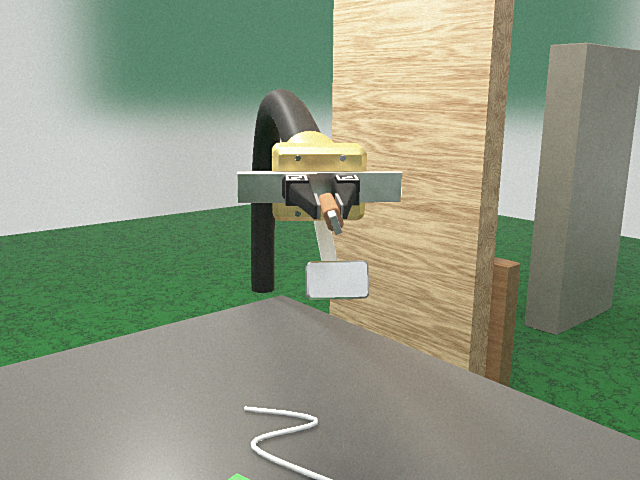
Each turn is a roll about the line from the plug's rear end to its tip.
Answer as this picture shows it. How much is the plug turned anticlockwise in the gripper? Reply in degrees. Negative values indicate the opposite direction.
19.8
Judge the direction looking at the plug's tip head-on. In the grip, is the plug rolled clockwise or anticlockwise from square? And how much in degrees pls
anticlockwise, 19.8 degrees
